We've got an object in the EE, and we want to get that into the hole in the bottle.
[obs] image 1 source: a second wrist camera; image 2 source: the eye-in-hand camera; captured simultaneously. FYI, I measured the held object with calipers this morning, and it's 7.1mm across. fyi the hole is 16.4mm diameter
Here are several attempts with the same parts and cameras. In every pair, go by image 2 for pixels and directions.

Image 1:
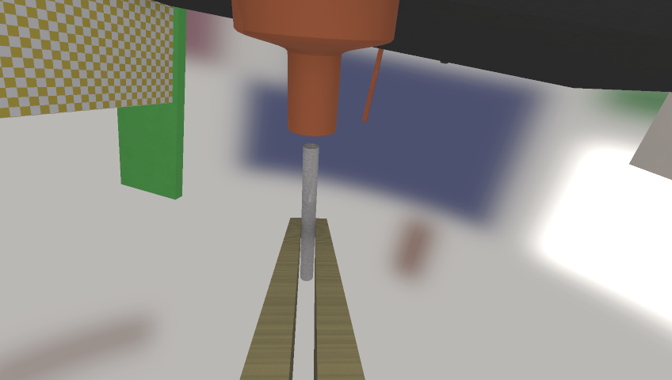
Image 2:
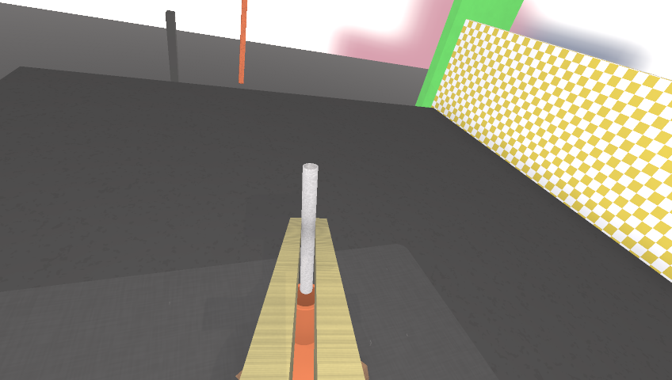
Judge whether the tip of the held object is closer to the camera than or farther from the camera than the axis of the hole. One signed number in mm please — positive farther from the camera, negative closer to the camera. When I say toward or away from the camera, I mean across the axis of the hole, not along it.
-2.2

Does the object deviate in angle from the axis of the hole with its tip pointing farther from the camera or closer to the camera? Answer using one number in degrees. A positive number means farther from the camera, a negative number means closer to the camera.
0

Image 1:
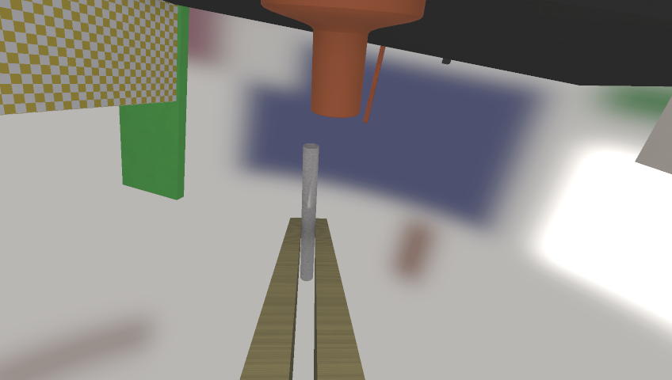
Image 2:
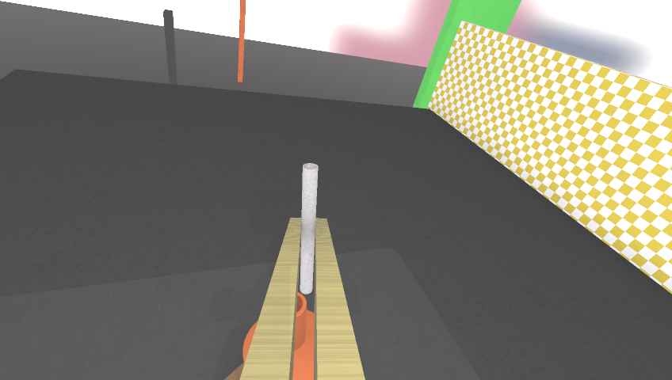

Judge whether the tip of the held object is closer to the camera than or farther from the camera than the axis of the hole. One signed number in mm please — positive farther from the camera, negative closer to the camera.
-3.6

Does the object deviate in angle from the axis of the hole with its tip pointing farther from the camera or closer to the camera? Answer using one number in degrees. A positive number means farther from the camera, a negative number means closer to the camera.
0
